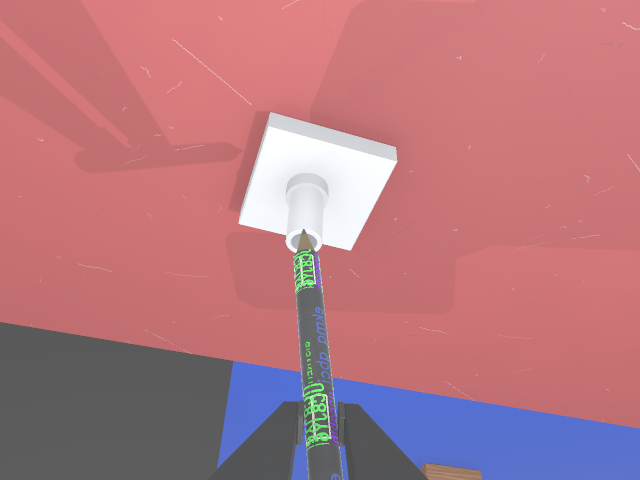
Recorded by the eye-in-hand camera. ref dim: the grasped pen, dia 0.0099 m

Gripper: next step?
Swing the grasped pen's tail end 6° left, pivoting on its leading end. Shift the grasped pen 15.3 mm away from the camera. Then slide it straight in.
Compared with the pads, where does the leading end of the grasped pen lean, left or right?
left
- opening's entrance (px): (303, 242)
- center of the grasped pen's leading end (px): (303, 230)
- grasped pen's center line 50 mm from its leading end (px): (312, 333)
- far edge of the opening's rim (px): (303, 251)
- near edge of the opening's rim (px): (304, 233)
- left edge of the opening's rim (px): (291, 242)
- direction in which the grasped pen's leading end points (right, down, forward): [-0.08, -0.72, 0.69]
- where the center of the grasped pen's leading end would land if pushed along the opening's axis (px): (304, 217)
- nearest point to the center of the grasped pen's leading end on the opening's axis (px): (303, 255)
